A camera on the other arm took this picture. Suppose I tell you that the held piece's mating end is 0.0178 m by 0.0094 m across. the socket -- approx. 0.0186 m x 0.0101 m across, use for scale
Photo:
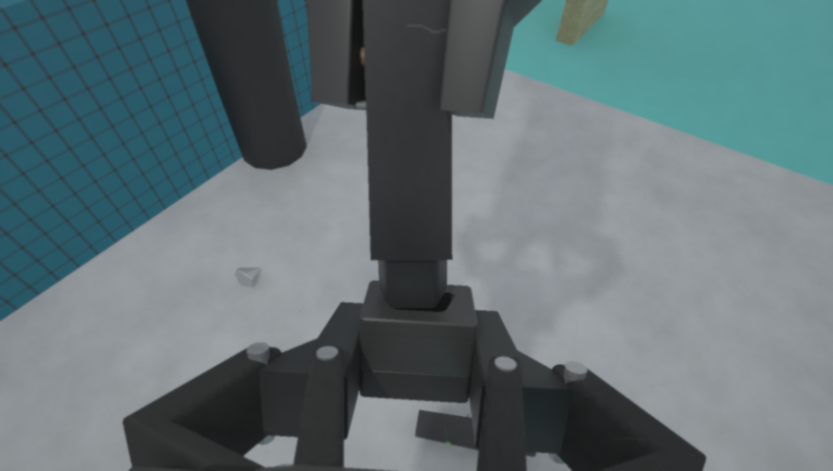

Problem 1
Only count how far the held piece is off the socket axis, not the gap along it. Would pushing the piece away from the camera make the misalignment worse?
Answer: No
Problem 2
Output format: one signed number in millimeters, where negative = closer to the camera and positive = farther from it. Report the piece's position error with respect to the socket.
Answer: -0.8
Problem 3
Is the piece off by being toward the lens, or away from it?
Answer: Toward the lens, 0.8 mm.
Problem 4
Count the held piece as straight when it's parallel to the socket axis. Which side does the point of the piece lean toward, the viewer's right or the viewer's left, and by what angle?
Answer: The viewer's right, 3°
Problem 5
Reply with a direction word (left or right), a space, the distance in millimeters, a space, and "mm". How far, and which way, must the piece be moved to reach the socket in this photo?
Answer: right 1.7 mm
